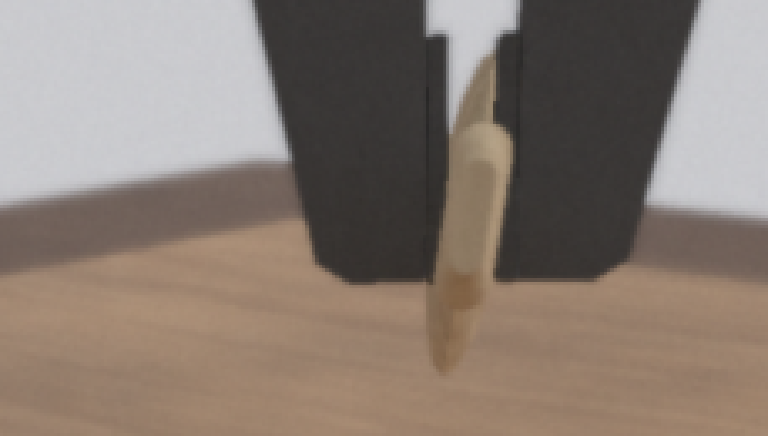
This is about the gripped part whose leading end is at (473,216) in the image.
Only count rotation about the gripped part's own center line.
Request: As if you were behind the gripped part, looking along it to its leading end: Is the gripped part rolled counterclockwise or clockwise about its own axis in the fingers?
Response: Counterclockwise

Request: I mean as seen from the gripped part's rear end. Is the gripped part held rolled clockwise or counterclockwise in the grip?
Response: Counterclockwise

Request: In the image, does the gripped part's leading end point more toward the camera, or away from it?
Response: Toward
